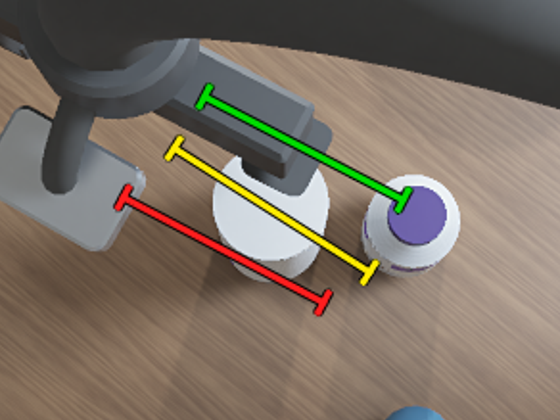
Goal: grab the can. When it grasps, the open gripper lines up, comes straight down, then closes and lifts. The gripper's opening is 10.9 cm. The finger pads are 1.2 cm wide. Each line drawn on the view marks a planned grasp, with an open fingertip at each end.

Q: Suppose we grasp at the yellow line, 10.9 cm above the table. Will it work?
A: Yes
